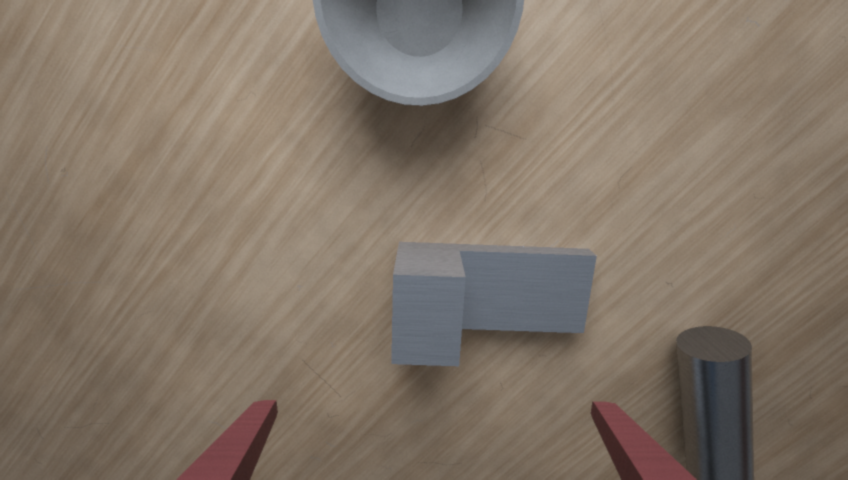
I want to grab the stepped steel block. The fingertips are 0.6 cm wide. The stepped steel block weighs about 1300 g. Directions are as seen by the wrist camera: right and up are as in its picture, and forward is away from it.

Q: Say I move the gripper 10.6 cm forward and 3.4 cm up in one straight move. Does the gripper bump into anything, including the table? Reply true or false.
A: false

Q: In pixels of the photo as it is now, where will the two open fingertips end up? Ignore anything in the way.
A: (339, 277) and (520, 277)

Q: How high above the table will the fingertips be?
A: 2.8 cm

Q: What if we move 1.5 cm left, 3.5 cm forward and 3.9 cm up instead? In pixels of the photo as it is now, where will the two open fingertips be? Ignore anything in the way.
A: (270, 279) and (523, 280)

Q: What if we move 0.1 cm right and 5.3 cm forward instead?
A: (319, 361) and (549, 362)
